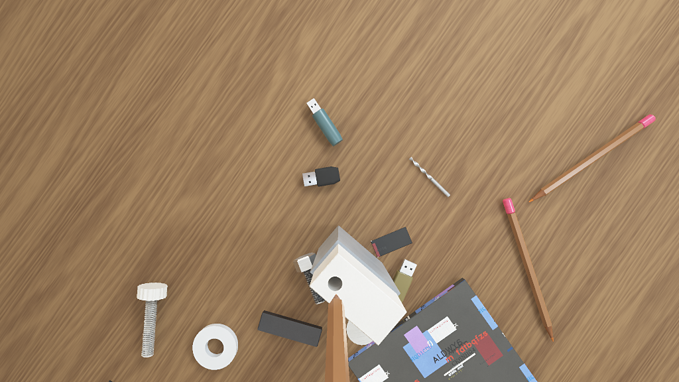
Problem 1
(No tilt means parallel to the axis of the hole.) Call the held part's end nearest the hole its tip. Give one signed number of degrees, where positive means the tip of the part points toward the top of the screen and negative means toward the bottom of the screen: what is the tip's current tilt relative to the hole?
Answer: 4
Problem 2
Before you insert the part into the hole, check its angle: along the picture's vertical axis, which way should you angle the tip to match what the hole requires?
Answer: Down
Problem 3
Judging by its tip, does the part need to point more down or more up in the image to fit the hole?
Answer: down
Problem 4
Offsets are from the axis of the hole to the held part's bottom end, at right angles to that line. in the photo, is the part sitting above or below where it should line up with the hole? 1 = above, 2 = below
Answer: 2
